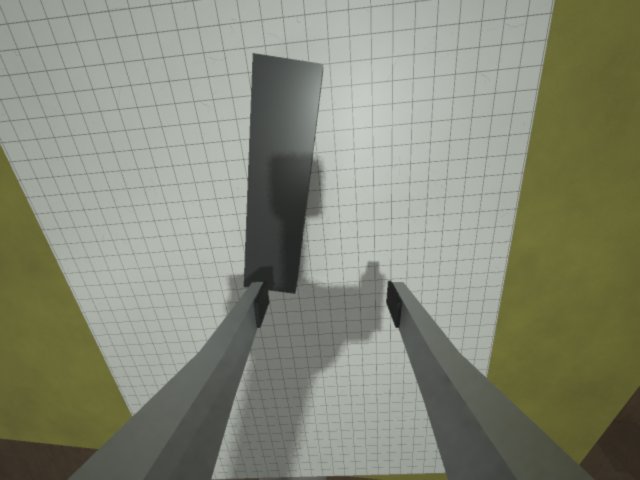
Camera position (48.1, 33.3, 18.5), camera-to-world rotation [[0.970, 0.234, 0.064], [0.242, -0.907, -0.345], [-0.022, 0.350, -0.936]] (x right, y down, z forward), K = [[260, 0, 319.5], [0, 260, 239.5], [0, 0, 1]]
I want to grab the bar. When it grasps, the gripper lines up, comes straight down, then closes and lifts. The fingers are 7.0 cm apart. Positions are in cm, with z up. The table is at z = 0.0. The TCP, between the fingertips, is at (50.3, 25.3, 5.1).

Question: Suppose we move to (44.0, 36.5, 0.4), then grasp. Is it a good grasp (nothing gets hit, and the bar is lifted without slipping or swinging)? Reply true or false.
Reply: true
